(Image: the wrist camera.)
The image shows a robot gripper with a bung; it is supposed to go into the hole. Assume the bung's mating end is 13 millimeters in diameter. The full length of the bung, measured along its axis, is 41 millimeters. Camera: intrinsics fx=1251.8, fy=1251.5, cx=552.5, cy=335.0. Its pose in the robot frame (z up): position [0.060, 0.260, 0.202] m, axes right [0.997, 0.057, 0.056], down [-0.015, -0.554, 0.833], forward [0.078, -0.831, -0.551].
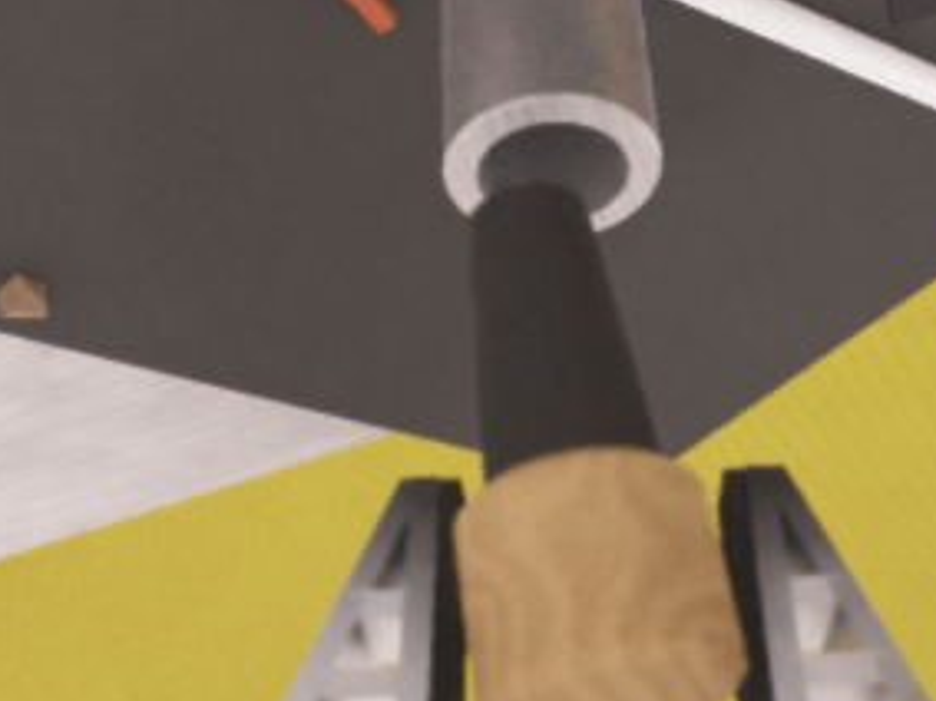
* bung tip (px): (527, 223)
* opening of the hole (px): (553, 175)
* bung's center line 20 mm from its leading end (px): (565, 430)
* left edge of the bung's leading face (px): (466, 231)
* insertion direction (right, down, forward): [-0.06, -0.83, 0.55]
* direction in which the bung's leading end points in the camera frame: [-0.15, -0.83, 0.54]
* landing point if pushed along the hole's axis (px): (523, 146)
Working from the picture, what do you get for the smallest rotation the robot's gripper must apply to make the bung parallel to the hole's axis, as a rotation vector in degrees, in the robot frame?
[0, -6, 0]
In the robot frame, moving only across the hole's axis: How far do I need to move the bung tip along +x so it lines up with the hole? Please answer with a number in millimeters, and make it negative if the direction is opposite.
2.8
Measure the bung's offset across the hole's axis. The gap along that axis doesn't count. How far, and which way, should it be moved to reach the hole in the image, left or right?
2.5 mm right
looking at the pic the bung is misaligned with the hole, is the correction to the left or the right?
to the right
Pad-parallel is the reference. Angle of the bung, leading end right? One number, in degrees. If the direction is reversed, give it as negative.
-7.7
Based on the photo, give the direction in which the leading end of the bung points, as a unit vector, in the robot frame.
[-0.10, 0.00, -1.00]
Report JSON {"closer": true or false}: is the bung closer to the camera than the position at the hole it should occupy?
{"closer": true}
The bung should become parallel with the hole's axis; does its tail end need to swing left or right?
left
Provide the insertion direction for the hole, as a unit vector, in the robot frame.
[0.00, 0.00, -1.00]
